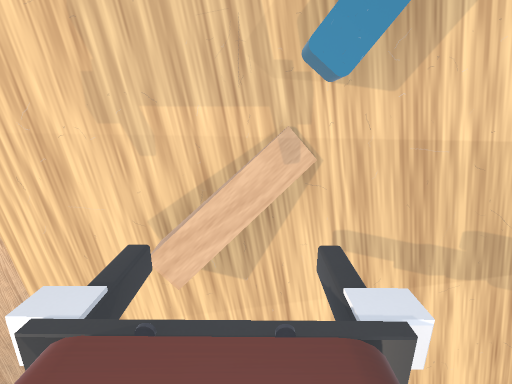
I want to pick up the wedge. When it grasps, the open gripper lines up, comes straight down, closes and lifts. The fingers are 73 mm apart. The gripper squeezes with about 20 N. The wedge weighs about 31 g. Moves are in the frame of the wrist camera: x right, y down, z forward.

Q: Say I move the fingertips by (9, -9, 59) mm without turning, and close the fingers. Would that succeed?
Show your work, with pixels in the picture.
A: Open fingertips: (200, 221) and (309, 222)
Their height above the table: 8 mm
Way in: a finger hits the wedge at (182, 238).
Answer: No

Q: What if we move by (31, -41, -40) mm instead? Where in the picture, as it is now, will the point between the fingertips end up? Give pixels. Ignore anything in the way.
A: (328, 152)

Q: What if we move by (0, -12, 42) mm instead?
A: (240, 221)

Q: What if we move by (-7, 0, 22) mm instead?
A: (224, 246)

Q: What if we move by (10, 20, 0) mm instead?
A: (256, 302)

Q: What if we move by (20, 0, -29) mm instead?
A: (285, 278)

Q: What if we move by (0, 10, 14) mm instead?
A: (236, 271)

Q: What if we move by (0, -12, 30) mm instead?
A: (238, 222)

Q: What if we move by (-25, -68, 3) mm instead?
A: (180, 106)
